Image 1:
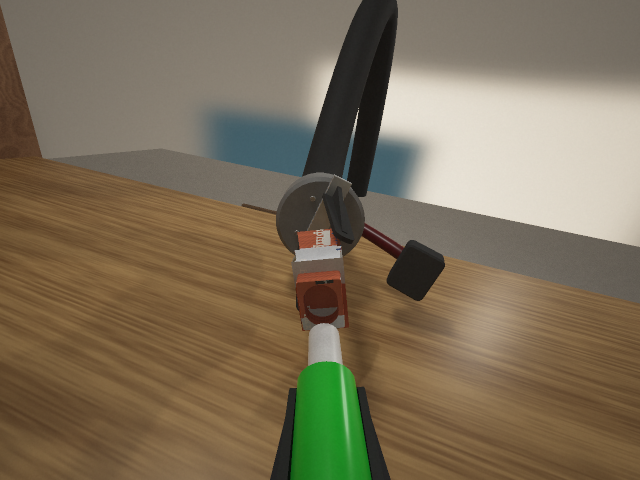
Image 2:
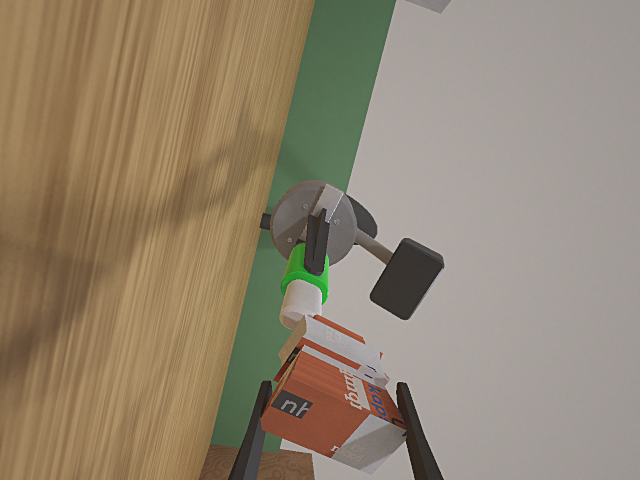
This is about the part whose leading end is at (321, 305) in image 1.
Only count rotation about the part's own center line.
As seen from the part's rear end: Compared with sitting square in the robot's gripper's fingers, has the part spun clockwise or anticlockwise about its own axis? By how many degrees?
clockwise, 32 degrees

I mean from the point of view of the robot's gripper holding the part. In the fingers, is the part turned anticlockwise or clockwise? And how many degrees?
clockwise, 32 degrees

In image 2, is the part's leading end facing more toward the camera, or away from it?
away
